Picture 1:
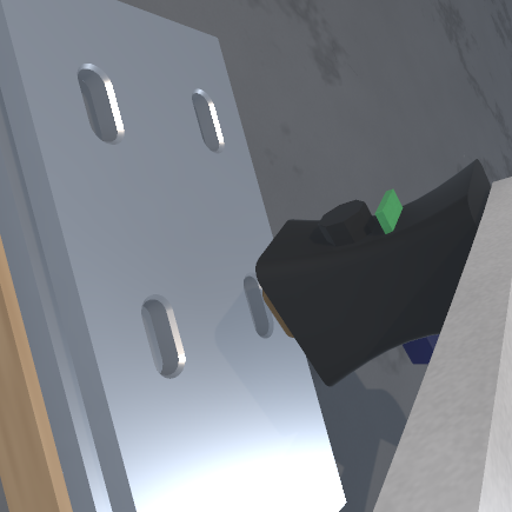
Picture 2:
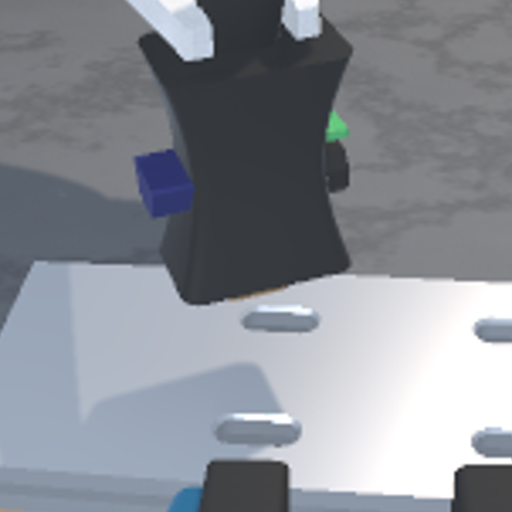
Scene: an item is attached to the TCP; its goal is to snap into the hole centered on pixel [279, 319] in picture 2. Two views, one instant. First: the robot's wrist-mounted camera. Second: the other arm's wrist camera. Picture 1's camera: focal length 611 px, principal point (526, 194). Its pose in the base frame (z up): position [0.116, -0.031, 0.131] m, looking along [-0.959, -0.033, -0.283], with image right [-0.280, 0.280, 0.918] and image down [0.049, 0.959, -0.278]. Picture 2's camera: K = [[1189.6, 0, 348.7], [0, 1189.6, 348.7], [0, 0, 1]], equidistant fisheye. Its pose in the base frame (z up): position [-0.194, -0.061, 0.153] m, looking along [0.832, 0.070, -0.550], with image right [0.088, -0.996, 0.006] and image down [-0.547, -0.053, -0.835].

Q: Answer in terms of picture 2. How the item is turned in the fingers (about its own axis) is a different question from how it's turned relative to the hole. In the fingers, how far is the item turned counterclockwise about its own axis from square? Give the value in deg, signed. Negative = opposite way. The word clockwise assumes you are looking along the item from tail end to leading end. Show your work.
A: Across its leading end, its midline runs from (222, 295) to (288, 280)
Square in the fingers, that would run from (222, 295) to (288, 280)
So it's rolled about 0°
So: 0
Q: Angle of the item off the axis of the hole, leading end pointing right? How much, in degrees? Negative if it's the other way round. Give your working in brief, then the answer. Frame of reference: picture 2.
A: Leading end at (255, 287)
50 mm back along its center line: (244, 56)
If it were straight, that would be at (240, 58)
The difference has a component of 3.7 px right
At about 5.85 px/mm, that's 3.7 / 5.85 = 0.6 mm
Its tail end leans asin(0.6 / 50) = 1° that way, so its leading end points left
So: -1
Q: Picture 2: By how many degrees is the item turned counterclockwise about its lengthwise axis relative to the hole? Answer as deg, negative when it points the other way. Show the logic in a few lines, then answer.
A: Across its leading end, its midline runs from (222, 295) to (288, 280)
Matched to the hole, that would run from (221, 286) to (290, 289)
So it's rolled about 27° counterclockwise
So: 27
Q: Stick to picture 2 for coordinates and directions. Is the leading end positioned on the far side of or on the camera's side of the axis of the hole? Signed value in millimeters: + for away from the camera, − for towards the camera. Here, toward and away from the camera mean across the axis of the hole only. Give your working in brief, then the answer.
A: Picture 2: leading end at (255, 287), hole at (279, 319)
Picture 1: leading end at (280, 311), hole at (163, 336)
Let g be the gap along the axis, d the offset away from picture 2's camera, and s the offset to the right in picture 2
s ≈ -4.4 mm
In picture 2 it looks 6.3 mm out along the axis: 0.77 g + 0.64 d + 0.01 s = 6.3
In picture 1 it looks 22.2 mm out along the axis: 0.76 g - 0.64 d - 0.13 s = 22.2
Solving: g = 18.3 mm, d = -12.1 mm
So: -12.1
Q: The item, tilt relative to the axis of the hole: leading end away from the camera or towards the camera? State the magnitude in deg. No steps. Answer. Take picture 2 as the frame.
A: Towards, 1 degree
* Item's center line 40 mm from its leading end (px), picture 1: (446, 261)
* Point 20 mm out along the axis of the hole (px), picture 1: (249, 311)
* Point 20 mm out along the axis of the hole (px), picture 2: (275, 243)
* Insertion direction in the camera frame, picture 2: [0.01, 0.75, 0.66]
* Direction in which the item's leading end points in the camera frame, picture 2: [-0.01, 0.76, 0.65]
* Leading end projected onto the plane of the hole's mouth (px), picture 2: (260, 358)
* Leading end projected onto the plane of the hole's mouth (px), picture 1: (208, 331)
